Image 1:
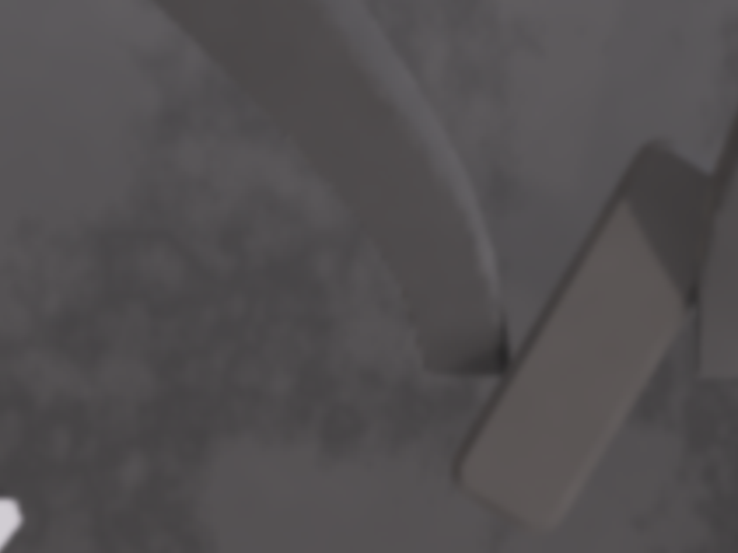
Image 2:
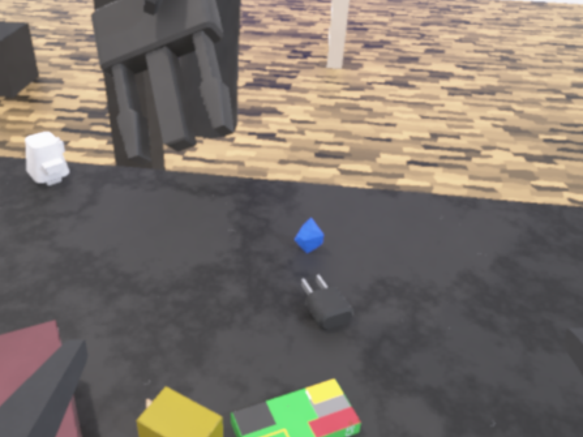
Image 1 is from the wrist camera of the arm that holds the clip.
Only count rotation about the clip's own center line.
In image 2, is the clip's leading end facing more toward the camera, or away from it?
Toward
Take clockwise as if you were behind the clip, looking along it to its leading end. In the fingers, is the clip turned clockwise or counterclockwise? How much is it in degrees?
32 deg clockwise
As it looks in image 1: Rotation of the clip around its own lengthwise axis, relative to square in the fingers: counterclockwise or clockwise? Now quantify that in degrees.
32 deg clockwise
